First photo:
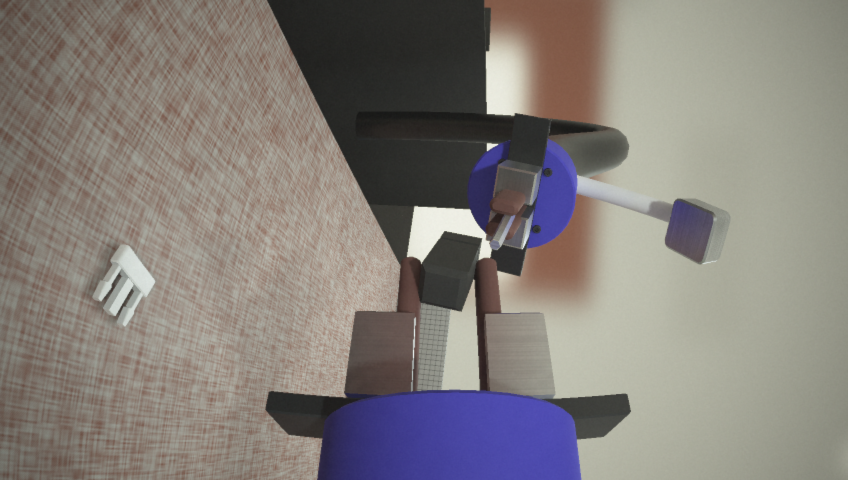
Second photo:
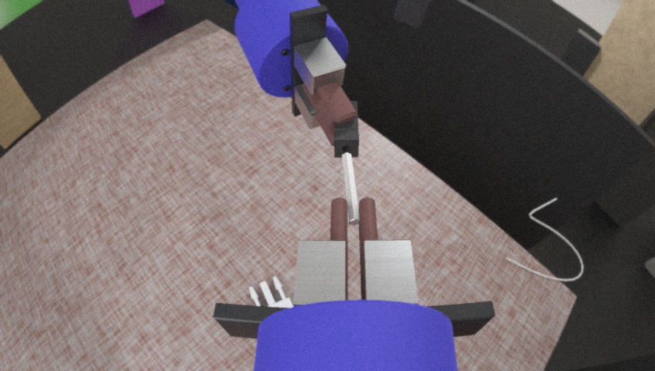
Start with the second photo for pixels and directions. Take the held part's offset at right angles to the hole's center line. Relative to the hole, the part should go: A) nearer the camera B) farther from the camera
B

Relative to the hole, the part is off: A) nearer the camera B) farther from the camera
A

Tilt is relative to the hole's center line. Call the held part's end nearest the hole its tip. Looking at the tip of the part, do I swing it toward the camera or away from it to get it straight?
Toward

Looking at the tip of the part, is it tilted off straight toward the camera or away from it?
Away

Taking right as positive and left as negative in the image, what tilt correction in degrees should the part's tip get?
4°
